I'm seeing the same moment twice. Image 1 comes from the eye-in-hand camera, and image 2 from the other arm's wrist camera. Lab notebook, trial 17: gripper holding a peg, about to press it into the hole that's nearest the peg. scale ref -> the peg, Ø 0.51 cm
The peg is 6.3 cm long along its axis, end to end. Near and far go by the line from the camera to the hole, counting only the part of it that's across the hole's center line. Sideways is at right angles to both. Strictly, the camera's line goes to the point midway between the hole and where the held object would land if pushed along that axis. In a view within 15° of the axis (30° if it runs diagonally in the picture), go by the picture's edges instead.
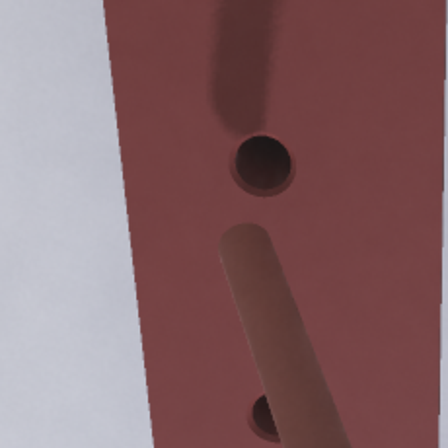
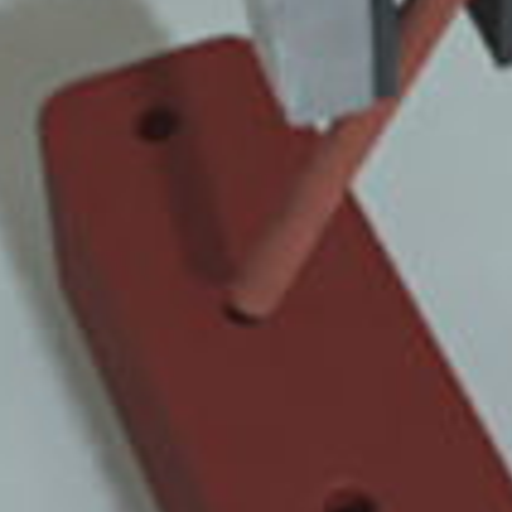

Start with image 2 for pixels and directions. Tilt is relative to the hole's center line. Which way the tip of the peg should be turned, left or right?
It should be turned to the right.
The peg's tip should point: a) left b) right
b
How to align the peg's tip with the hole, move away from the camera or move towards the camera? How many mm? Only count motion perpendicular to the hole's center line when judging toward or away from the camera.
5 mm away
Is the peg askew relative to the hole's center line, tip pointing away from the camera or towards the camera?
away
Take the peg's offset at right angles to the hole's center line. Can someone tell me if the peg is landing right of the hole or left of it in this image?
It's landing right of it.
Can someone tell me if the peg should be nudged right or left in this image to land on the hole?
It should be nudged left.
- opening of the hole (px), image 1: (262,164)
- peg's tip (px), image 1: (244,246)
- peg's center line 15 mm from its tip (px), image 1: (277,338)
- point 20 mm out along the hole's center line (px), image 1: (233,249)
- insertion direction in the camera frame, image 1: [0.03, -0.54, 0.84]
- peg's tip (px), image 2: (253,297)
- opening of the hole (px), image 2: (245,301)
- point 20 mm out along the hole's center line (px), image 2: (241,191)
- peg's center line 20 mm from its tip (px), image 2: (316,192)
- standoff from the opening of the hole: 8 mm
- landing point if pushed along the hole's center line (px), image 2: (255,338)
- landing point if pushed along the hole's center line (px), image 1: (255,214)
